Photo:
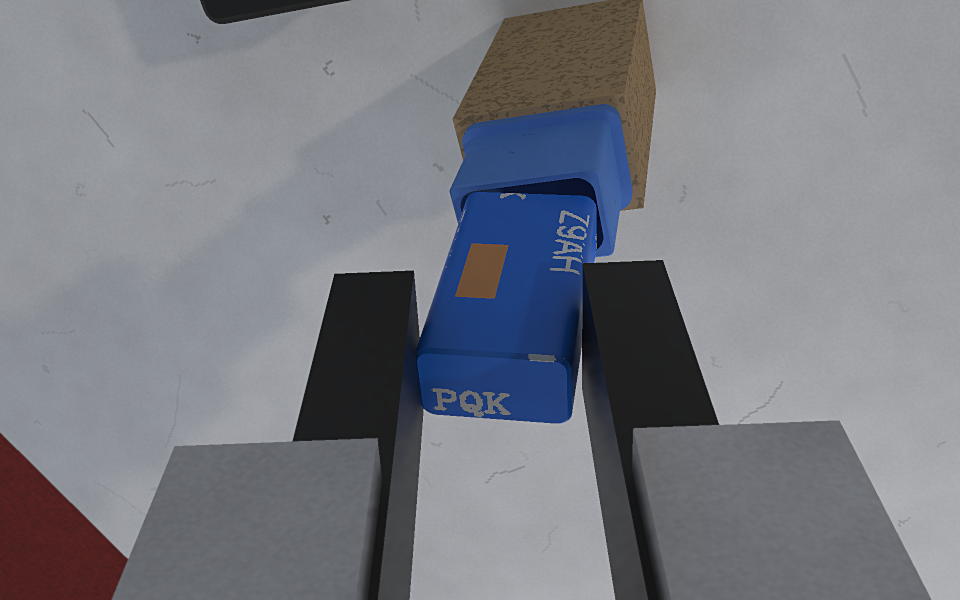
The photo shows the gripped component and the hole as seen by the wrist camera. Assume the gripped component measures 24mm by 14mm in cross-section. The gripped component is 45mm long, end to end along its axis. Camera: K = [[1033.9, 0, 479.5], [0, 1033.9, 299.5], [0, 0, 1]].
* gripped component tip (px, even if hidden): [531, 224]
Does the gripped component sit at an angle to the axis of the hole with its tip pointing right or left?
left
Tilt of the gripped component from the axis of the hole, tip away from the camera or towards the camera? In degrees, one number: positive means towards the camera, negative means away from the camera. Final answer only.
5
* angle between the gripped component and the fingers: 13°
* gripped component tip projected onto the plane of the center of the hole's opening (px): [532, 222]
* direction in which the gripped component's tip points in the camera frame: [0.17, -0.61, 0.77]
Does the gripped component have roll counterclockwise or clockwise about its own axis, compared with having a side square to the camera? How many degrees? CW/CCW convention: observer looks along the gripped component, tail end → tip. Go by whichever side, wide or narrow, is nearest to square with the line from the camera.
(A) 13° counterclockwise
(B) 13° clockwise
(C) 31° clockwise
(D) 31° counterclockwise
A
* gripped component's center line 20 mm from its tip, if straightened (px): [515, 280]
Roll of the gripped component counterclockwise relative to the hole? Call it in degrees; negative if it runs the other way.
-10
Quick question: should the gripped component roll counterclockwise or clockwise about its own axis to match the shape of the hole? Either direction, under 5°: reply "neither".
counterclockwise
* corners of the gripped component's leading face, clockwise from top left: [469, 192], [593, 197], [593, 254], [474, 249]
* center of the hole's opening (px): [531, 221]
